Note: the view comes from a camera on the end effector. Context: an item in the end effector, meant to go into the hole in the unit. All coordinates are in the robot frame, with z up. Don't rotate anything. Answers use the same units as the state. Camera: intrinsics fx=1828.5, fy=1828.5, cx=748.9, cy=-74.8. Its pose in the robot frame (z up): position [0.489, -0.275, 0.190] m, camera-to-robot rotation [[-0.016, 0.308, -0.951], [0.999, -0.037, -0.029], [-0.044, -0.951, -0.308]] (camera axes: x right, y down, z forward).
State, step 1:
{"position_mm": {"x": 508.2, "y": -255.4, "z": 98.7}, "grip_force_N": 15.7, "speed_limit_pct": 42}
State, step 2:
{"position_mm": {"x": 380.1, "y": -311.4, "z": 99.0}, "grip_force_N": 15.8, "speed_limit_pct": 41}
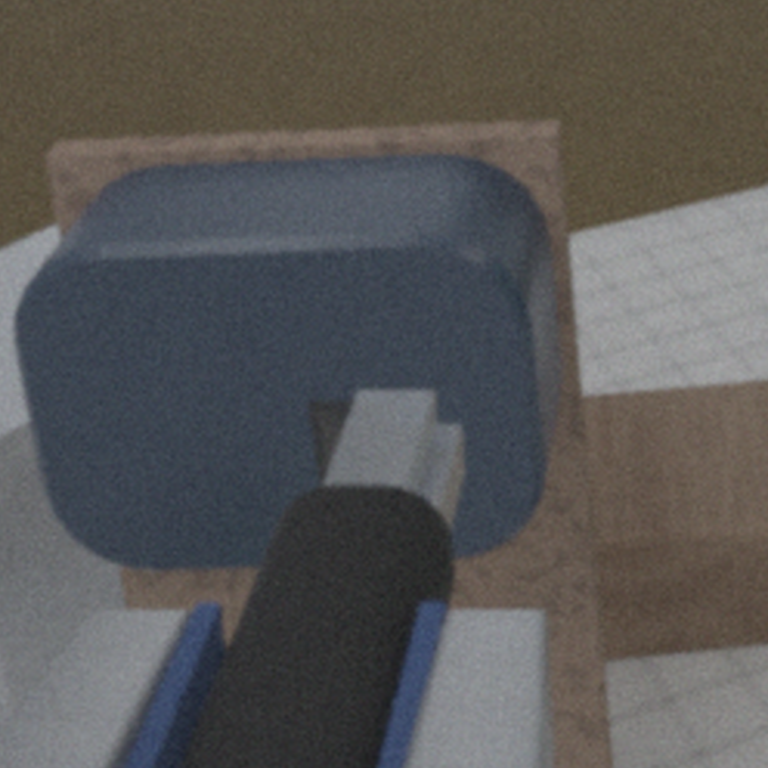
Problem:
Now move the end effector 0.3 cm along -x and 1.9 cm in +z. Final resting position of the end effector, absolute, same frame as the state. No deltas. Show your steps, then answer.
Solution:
Now at {"x": 380.1, "y": -311.4, "z": 99.0}
Move by {"x": -3.0, "y": 0.0, "z": 19.0}
x: 380.1 - 3.0 = 377.1
y: -311.4 + 0.0 = -311.4
z: 99.0 + 19.0 = 118.0
=> {"x": 377.1, "y": -311.4, "z": 118.0}
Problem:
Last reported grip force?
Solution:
15.8 N
